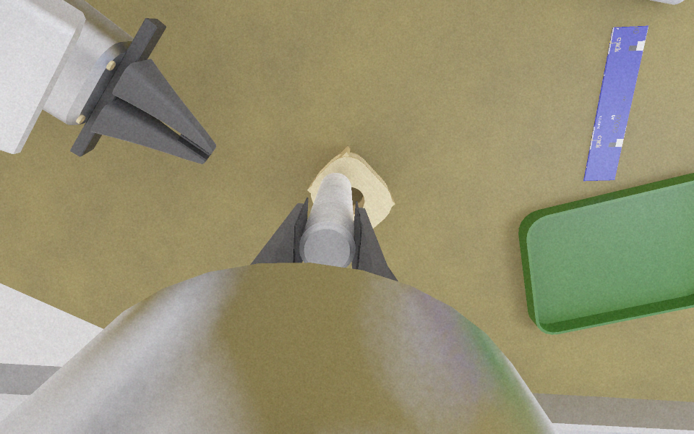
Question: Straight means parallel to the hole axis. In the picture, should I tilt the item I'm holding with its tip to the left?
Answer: No
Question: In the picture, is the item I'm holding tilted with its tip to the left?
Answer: Yes
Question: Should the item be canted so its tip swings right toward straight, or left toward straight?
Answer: Right
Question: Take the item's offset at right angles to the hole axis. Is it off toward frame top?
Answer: Yes
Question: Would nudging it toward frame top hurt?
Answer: Yes
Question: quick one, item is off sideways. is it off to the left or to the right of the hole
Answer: to the left
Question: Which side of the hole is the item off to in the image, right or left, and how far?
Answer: Left, 9 mm
